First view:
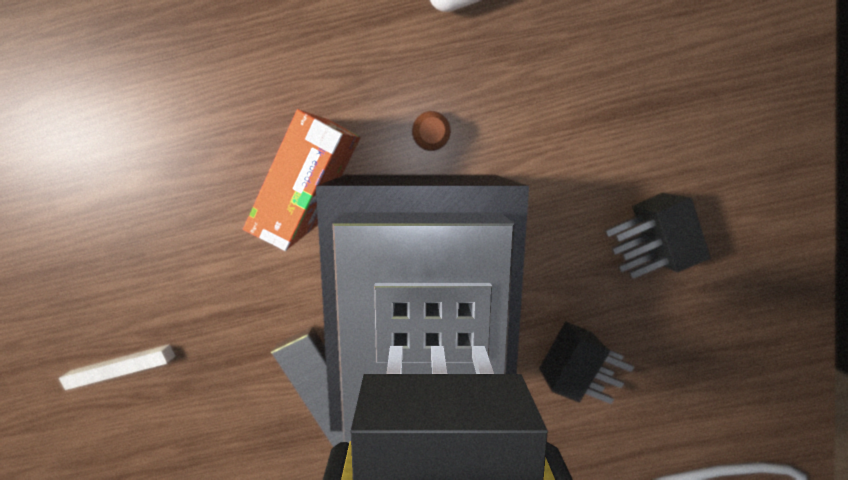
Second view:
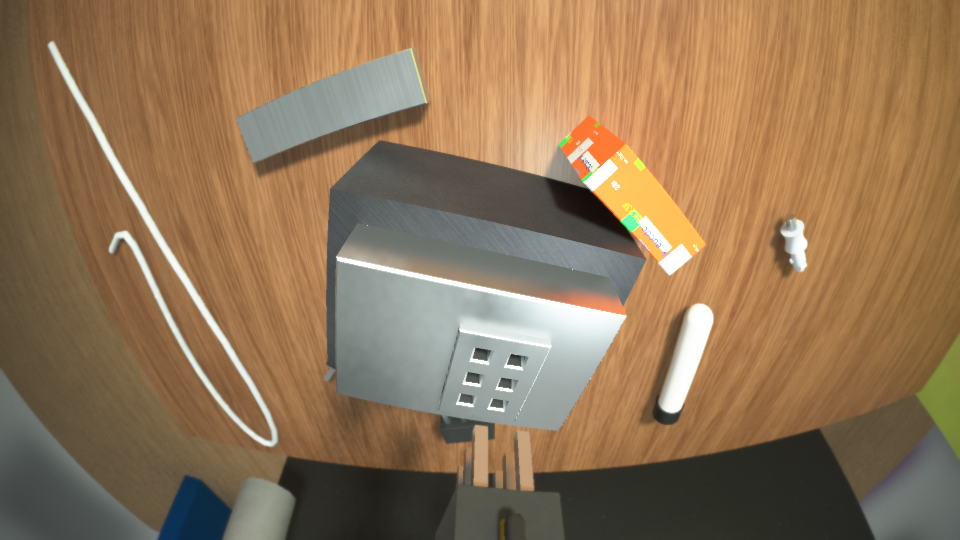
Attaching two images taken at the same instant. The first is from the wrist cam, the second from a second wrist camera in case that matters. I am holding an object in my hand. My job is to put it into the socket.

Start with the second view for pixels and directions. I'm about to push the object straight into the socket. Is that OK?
Yes. It's lined up and straight, so push it straight in.
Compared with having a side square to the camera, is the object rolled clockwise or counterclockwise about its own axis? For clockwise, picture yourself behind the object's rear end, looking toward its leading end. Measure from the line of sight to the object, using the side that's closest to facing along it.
clockwise
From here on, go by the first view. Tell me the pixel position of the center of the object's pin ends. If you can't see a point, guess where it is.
(436, 370)
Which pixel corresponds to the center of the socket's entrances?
(432, 325)
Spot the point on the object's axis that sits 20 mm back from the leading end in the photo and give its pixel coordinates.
(441, 415)
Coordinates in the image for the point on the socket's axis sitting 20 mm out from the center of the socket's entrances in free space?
(435, 353)
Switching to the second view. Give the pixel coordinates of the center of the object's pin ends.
(490, 453)
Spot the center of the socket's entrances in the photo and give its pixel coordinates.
(490, 382)
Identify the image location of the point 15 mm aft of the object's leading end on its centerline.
(490, 496)
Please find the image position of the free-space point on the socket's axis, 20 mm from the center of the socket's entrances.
(490, 428)
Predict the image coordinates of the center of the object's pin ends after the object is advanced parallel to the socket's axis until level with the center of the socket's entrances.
(490, 382)
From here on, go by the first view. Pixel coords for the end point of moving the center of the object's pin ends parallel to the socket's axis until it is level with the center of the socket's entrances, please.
(432, 325)
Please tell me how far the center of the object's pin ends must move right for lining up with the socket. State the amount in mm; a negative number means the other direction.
0.0
